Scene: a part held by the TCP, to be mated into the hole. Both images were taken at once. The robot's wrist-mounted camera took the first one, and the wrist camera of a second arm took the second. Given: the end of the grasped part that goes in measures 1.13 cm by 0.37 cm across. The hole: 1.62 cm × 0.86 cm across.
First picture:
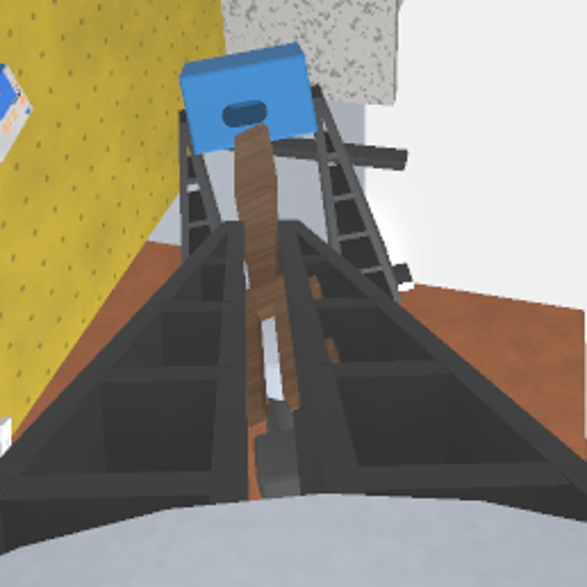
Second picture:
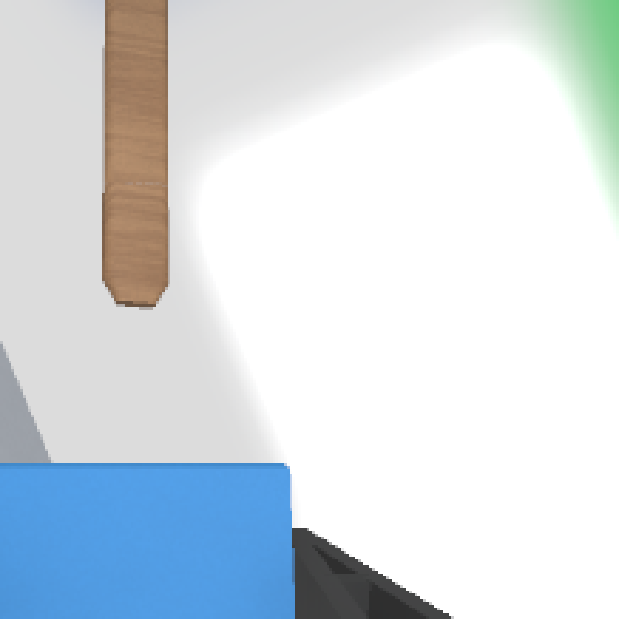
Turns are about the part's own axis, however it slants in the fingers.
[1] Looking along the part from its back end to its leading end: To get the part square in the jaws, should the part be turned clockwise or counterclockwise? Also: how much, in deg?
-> clockwise, 24°
